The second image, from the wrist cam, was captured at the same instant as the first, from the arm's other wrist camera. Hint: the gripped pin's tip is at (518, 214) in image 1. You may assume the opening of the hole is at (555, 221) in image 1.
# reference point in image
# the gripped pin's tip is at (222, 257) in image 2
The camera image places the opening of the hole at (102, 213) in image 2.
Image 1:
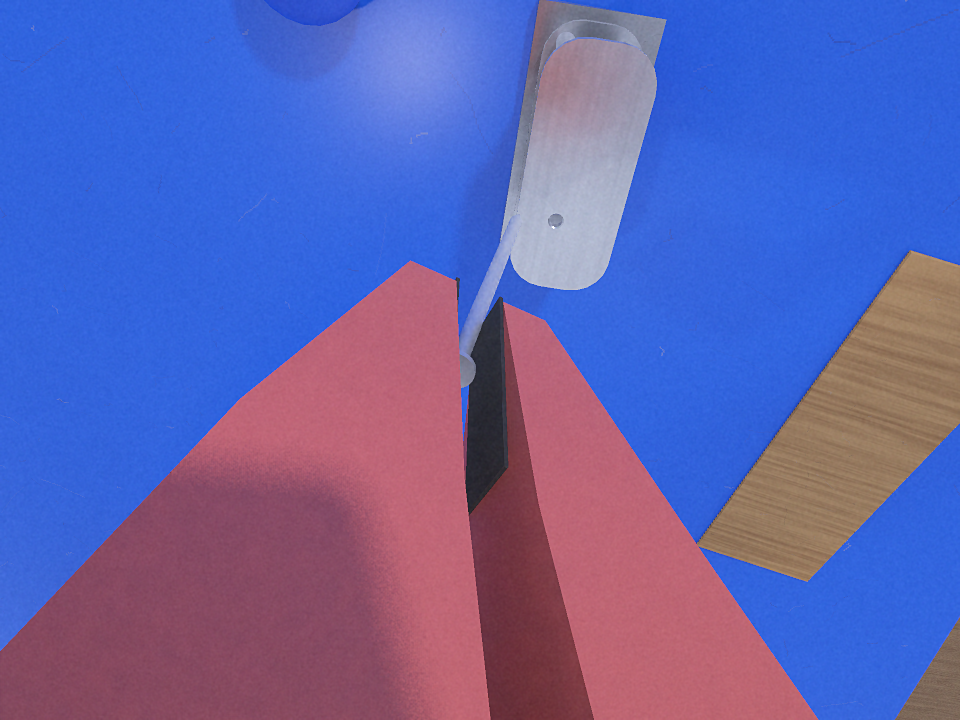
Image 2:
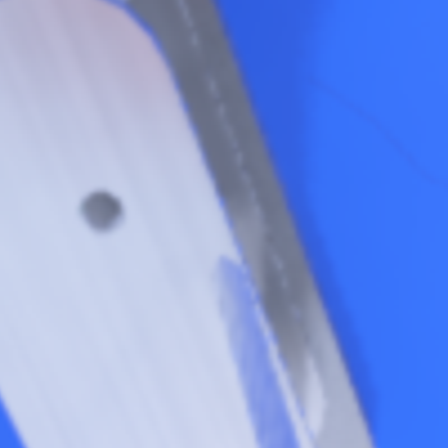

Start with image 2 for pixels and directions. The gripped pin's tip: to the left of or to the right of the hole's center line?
right
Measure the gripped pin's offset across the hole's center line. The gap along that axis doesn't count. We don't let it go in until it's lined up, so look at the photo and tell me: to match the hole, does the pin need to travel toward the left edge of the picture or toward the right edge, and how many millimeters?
Toward the left edge, 10.6 mm
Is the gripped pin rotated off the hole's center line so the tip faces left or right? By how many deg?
left, 7 degrees
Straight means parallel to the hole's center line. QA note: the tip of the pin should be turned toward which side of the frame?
Right
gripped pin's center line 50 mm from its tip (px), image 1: (478, 311)
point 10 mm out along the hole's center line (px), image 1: (556, 238)
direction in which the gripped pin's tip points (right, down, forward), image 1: [0.19, -0.53, 0.83]
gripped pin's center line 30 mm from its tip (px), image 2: (271, 423)
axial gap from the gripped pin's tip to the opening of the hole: 8.7 mm
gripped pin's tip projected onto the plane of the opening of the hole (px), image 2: (223, 218)
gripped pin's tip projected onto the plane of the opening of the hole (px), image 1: (520, 200)
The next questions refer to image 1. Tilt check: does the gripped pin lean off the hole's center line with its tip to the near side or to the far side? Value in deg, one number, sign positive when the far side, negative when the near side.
4
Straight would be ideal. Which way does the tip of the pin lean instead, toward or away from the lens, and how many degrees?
Away from the lens, 4°
